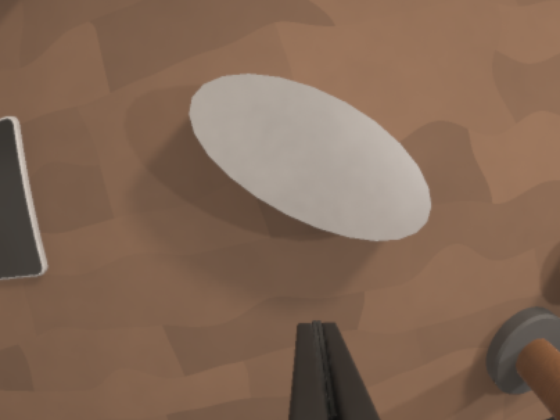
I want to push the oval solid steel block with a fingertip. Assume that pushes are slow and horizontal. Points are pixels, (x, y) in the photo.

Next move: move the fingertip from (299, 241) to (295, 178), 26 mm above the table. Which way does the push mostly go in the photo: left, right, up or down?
up

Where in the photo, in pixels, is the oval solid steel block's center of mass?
(312, 156)

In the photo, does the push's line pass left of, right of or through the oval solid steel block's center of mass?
Left of it

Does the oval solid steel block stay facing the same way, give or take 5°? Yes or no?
No
